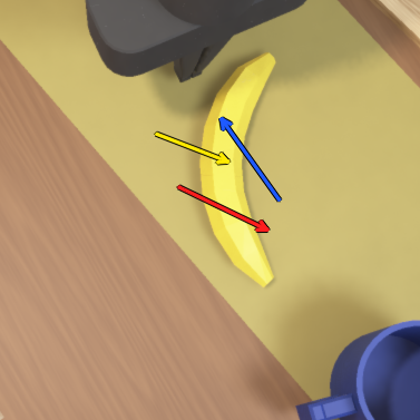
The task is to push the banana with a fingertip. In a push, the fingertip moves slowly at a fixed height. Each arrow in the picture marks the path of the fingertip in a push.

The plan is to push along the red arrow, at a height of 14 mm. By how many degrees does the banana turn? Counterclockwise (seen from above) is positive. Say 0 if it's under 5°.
29
